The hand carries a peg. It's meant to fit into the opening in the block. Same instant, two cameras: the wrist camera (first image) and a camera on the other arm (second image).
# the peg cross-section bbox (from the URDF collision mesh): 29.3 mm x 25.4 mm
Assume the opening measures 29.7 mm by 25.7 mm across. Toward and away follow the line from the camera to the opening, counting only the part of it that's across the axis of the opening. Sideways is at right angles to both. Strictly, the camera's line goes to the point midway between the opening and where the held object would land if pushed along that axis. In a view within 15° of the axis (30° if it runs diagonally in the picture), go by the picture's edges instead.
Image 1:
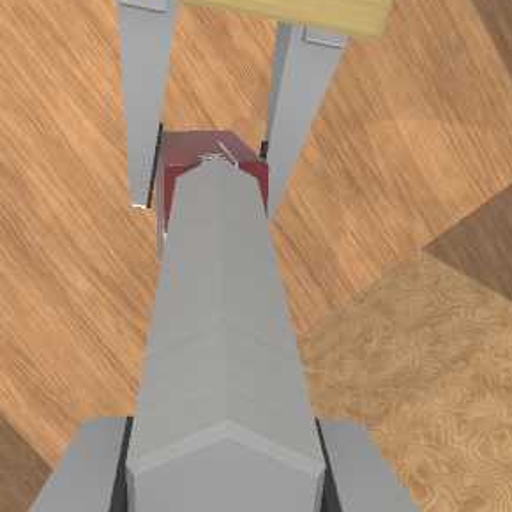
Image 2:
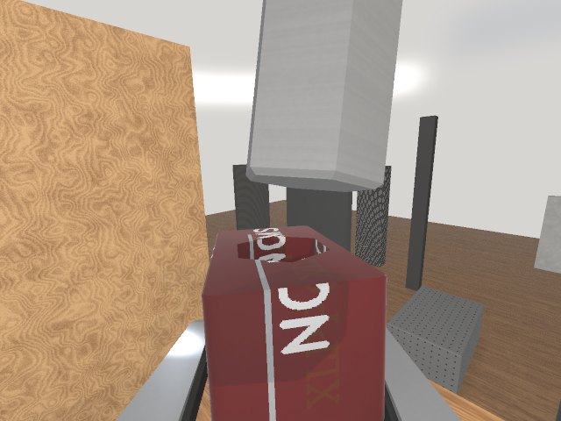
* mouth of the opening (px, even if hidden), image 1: (213, 240)
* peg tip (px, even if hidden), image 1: (216, 198)
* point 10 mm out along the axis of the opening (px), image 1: (217, 251)
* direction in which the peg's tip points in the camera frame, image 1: [0.00, -0.35, 0.94]
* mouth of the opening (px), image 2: (280, 246)
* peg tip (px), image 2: (307, 184)
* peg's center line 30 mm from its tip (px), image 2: (322, 40)
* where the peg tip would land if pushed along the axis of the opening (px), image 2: (309, 272)
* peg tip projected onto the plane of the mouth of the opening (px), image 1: (207, 182)

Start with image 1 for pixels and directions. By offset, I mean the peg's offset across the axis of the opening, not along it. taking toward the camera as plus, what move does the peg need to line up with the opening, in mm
-21.3 mm

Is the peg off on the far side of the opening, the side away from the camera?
No

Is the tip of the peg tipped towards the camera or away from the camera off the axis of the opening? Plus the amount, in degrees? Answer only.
towards, 1.1°

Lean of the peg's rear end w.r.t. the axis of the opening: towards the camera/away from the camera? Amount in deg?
away, 1.1°

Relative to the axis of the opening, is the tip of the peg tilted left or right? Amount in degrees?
right, 10.1°

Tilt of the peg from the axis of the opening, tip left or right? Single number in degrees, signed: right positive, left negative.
10.1

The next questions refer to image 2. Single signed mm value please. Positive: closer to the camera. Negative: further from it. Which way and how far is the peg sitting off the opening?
21.3

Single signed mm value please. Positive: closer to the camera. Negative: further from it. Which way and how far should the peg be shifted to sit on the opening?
-21.3
